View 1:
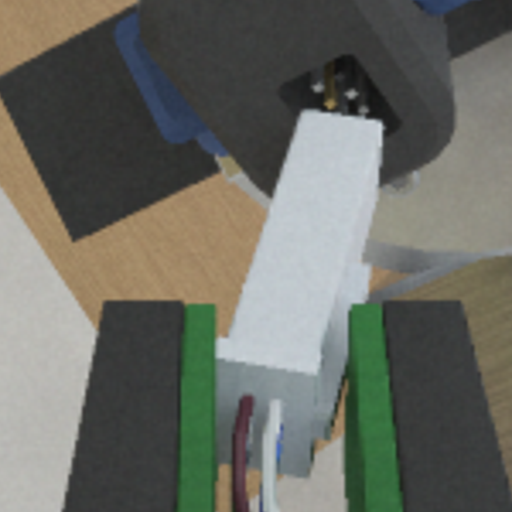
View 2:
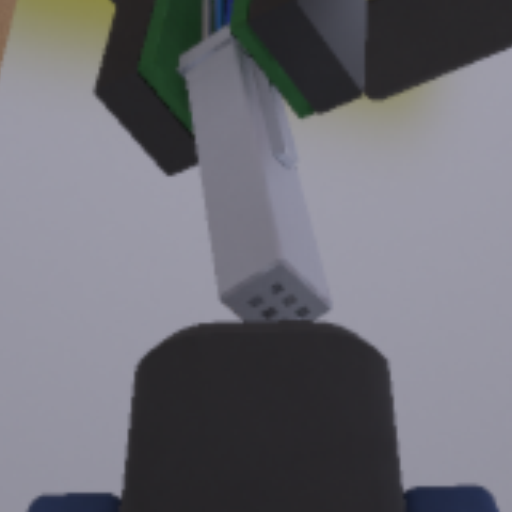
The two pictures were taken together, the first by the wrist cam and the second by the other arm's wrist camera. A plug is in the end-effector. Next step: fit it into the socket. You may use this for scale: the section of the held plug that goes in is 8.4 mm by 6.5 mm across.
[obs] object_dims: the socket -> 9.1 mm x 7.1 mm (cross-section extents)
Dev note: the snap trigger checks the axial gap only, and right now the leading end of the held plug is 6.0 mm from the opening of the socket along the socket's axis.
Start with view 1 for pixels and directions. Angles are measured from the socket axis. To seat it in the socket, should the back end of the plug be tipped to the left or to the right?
right
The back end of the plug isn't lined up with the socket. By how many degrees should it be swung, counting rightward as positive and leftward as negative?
+12°
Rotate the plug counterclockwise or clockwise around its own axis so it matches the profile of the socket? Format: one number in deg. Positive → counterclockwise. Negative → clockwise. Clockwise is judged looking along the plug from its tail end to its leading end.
33
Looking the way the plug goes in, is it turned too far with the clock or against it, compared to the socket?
With it
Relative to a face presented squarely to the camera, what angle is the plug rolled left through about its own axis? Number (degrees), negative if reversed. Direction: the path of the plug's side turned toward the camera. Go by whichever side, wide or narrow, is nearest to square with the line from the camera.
10
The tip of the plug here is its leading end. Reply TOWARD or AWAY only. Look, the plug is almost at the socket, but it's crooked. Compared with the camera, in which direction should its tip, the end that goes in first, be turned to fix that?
TOWARD
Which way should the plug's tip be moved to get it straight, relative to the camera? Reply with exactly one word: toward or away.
toward
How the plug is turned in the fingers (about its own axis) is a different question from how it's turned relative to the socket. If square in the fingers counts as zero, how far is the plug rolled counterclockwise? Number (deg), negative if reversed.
-2
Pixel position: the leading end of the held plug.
(339, 156)
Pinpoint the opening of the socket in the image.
(340, 108)
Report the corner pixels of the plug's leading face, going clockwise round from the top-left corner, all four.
(301, 106), (384, 119), (376, 205), (296, 192)
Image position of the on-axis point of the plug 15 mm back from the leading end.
(303, 277)
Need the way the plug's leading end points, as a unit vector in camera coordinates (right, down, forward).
[0.21, -0.65, 0.73]
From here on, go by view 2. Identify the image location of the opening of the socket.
(282, 380)
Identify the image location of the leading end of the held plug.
(277, 305)
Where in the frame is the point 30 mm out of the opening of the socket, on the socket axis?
(277, 78)
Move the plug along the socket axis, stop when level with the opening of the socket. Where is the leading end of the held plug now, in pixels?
(278, 381)
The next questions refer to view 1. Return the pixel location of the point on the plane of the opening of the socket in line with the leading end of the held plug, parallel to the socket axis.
(336, 109)
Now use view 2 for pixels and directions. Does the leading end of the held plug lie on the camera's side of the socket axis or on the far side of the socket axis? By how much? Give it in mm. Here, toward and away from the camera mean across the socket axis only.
0.1 mm to the far side
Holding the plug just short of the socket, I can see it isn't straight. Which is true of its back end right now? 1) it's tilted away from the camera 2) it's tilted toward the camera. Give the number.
1
